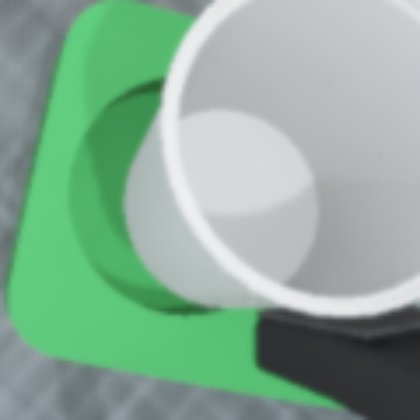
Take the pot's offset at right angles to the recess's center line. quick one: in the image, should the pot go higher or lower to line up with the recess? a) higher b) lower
a

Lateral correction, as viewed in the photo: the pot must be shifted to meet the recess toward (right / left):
Left

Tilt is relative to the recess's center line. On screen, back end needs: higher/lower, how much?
Lower, 7°

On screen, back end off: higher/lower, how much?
Higher, 7°

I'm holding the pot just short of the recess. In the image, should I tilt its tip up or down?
Up
